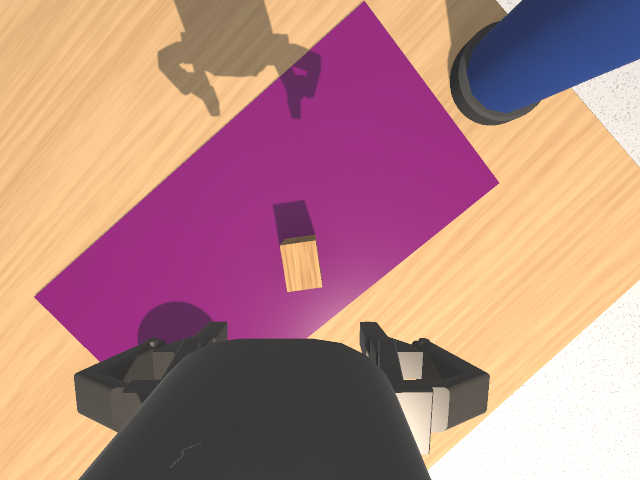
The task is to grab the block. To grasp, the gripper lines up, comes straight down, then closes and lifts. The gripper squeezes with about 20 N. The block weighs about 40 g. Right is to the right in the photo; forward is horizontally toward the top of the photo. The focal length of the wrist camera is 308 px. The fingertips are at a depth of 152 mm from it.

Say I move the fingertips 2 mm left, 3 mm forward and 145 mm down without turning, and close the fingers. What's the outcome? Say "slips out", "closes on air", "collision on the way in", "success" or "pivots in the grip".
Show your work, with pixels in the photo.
Open fingertips: (267, 264) and (335, 264)
Their height above the table: 35 mm
Way in: clear.
The fingers overlap it by 11 mm from their tips.
Width at the pads: 34 mm
Once gripped, the pads press on it about 10° from head-on.
Weight: about 40 g
Center of mass: (302, 261), 1 mm horizontally from the middle of where it's gripped
The pads can hold that.
Answer: success

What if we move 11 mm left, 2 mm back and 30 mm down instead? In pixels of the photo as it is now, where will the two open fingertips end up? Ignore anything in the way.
(222, 313) and (332, 313)

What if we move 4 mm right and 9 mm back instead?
(237, 350) and (368, 350)

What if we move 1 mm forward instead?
(227, 330) and (359, 331)

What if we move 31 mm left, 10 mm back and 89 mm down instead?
(220, 296) and (303, 296)
